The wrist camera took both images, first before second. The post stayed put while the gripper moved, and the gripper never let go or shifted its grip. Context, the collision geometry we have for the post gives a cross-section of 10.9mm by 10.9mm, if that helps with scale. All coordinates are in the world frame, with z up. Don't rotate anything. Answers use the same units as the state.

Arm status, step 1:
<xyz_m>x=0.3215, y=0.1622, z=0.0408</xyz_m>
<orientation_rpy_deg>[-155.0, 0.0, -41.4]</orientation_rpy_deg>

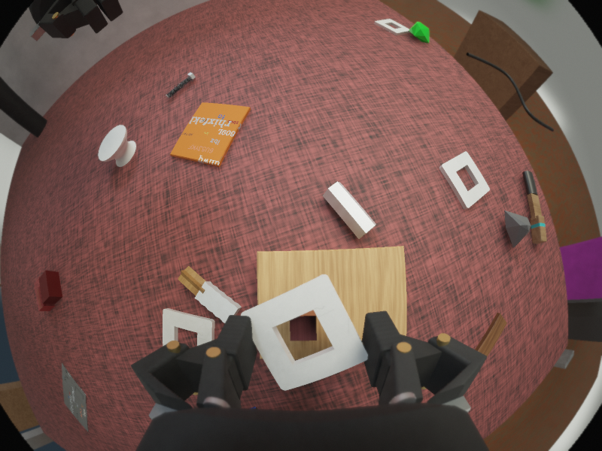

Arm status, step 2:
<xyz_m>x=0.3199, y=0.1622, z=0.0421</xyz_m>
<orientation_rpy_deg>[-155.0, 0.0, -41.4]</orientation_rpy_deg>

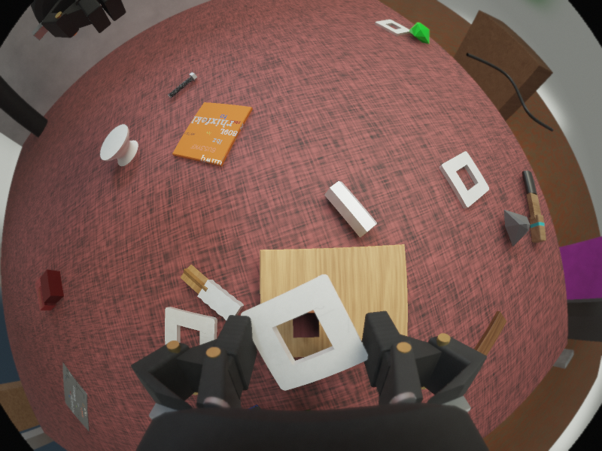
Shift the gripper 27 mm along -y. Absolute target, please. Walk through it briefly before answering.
Now at x=0.3199, y=0.1622, z=0.0421
Move by x=0.0000, y=-0.0270, z=0.0000
x: 0.3199 + 0.0000 = 0.3199
y: 0.1622 - 0.0270 = 0.1352
z: 0.0421 + 0.0000 = 0.0421
So: x=0.3199, y=0.1352, z=0.0421
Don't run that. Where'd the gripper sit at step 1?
x=0.3215, y=0.1622, z=0.0408
